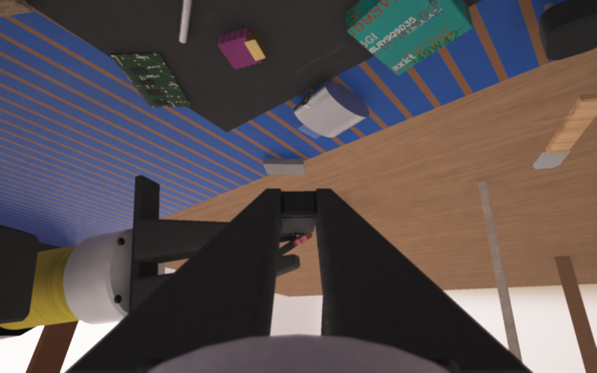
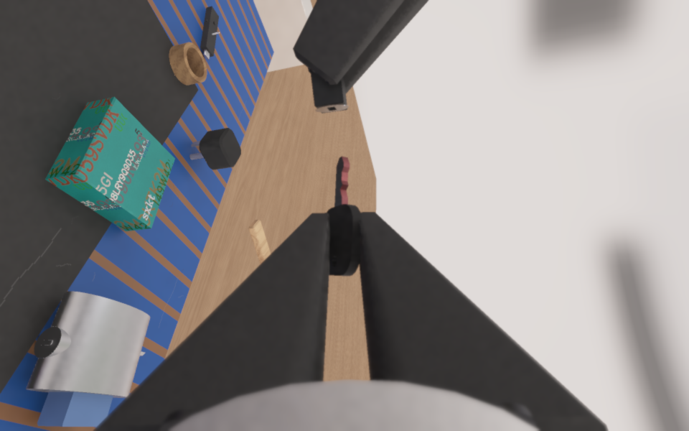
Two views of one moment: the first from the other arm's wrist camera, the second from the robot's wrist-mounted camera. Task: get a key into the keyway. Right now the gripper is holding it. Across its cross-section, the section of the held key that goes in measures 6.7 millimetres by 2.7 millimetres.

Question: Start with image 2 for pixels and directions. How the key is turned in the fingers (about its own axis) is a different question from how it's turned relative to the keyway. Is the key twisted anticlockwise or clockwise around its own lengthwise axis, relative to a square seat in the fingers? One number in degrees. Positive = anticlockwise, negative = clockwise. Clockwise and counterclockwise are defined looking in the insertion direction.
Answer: -28
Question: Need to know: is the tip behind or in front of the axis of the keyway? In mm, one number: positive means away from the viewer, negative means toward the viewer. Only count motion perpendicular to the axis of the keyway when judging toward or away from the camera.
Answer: +5.7
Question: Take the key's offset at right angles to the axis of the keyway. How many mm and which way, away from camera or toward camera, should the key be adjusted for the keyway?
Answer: 5.7 mm toward the camera.
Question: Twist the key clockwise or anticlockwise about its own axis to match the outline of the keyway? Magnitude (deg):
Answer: Anticlockwise, 34°
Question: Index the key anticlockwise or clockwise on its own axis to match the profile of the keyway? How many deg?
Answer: Anticlockwise, 34°
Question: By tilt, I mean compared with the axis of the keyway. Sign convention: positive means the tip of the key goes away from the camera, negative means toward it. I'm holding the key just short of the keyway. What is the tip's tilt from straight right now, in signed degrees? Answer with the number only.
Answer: 15
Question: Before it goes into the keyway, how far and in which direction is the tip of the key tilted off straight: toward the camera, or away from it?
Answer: 15° away from the camera
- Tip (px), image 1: (308, 236)
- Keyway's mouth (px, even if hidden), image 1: (297, 222)
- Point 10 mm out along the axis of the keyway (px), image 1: (297, 228)
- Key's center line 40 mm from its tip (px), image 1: (287, 246)
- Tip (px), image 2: (343, 157)
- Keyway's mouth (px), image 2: (331, 108)
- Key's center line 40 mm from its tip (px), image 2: (338, 258)
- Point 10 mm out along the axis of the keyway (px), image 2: (335, 135)
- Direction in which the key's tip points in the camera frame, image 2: [0.04, -0.99, 0.16]
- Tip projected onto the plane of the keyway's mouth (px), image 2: (338, 110)
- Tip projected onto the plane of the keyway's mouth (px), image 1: (310, 225)
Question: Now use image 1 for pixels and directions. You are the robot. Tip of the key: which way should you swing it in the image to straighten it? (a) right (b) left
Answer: b
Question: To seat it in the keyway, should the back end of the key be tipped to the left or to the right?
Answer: right
